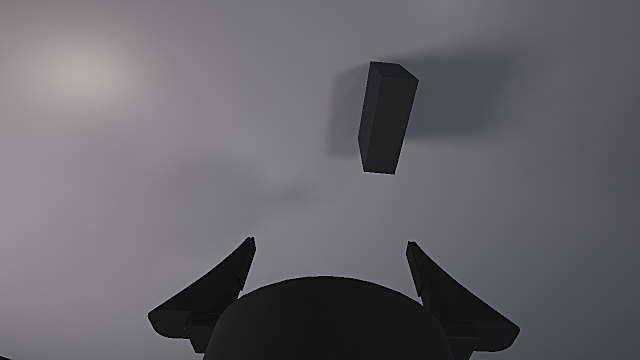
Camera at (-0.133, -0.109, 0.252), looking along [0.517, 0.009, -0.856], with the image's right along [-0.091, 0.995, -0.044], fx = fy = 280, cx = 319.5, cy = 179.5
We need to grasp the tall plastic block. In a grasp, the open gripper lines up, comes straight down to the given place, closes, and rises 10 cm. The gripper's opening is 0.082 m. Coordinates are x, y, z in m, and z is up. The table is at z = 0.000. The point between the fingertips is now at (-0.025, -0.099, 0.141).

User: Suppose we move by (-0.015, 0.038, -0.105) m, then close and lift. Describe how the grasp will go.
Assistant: It's held firmly, and lifts cleanly.

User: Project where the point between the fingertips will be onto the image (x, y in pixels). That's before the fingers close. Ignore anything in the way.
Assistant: (378, 146)

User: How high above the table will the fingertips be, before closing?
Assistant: 0.036 m

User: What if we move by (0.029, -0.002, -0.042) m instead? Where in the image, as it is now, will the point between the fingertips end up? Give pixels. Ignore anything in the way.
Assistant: (323, 232)

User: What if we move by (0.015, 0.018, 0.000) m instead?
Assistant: (358, 267)

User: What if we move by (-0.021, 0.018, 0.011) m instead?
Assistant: (372, 232)

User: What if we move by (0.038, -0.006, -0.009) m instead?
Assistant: (314, 277)
